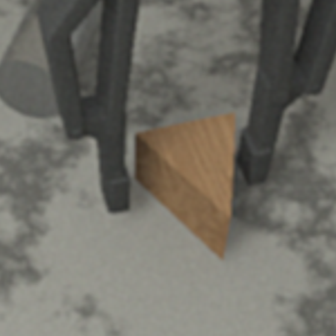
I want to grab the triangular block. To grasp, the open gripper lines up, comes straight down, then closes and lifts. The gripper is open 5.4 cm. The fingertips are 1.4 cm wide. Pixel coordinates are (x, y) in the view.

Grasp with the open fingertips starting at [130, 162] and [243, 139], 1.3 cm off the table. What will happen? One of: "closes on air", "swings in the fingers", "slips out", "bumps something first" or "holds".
holds
